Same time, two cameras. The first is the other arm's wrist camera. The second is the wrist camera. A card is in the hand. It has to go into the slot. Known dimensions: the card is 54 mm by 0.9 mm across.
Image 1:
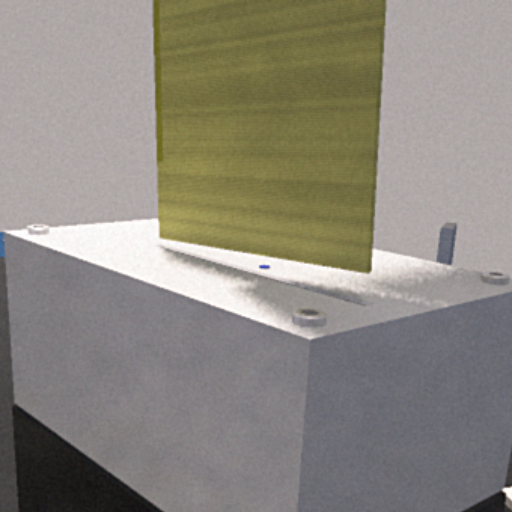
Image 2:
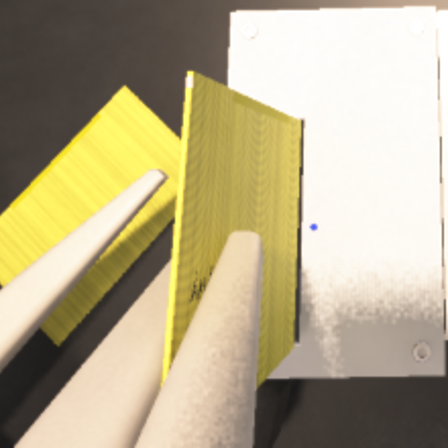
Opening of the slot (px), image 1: [247, 270]
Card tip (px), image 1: [249, 253]
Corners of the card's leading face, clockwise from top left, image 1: [162, 239], [166, 239], [364, 272], [360, 272]
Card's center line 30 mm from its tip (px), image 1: [250, 70]
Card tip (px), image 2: [296, 229]
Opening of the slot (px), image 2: [298, 227]
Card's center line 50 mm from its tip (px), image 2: [243, 245]
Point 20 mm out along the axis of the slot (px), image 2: [281, 237]
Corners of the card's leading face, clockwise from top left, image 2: [298, 126], [301, 125], [294, 341], [290, 341]
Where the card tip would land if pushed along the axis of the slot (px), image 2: [298, 227]
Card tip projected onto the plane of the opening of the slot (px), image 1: [248, 270]
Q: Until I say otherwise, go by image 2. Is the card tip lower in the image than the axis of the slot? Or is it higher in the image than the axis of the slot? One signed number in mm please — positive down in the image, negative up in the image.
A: +0.1
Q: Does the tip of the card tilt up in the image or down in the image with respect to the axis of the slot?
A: Down
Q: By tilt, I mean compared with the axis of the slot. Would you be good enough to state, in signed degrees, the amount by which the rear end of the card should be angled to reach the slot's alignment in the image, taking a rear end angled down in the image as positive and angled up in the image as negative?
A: +3.3°
